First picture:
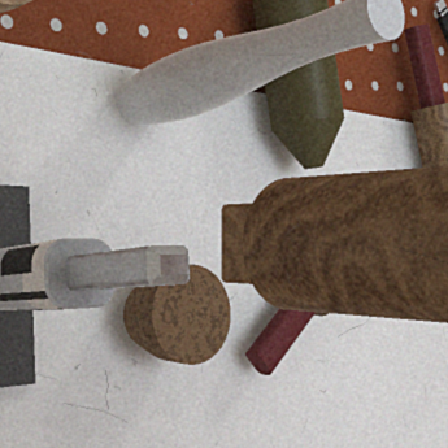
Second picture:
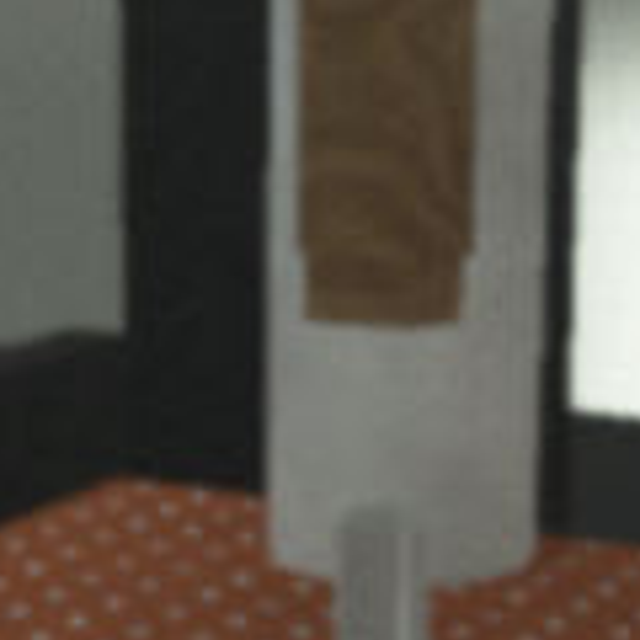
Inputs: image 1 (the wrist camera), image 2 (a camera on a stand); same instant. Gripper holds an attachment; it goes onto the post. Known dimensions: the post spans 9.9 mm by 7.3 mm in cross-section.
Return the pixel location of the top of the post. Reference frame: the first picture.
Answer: (174, 264)

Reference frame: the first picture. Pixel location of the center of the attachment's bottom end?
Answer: (253, 243)

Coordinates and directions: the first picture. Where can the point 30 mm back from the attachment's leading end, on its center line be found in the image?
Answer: (410, 244)

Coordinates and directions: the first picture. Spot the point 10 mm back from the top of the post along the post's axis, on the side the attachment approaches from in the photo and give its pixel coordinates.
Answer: (208, 261)

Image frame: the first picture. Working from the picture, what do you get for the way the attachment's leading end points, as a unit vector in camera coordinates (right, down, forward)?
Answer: [-0.65, 0.00, 0.76]

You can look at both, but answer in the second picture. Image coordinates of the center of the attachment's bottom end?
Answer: (383, 322)

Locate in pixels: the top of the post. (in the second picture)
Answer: (383, 506)

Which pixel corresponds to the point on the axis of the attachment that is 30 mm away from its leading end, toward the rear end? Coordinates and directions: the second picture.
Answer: (386, 64)

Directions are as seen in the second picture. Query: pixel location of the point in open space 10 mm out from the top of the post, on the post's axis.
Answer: (384, 425)

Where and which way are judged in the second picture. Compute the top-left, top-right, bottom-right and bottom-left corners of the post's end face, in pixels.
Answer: (350, 506), (368, 498), (417, 506), (399, 514)

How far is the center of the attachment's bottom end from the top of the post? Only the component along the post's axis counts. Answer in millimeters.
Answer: 23.0 mm

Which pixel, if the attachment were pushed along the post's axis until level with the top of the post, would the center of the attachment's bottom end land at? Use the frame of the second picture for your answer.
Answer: (381, 511)

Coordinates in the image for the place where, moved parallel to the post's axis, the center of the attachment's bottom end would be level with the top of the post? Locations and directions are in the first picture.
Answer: (169, 253)

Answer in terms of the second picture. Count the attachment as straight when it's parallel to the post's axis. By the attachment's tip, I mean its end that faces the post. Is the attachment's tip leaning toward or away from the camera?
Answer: It's leaning toward the camera.

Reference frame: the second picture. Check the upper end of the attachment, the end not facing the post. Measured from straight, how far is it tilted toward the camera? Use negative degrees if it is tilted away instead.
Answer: -5°

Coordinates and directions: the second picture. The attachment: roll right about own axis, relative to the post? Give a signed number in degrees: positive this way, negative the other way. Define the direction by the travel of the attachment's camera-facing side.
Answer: 0

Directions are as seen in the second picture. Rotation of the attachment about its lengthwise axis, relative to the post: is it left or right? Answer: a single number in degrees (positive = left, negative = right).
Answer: 0

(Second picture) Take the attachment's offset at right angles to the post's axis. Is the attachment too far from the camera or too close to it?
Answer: Too close to the camera, by 2.3 mm.

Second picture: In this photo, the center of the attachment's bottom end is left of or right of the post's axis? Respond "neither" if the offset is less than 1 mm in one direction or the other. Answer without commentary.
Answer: neither

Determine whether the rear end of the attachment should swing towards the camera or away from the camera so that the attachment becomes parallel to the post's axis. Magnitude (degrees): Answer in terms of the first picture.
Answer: Towards, 2 degrees

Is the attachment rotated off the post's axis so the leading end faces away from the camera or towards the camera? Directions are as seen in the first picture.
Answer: Towards
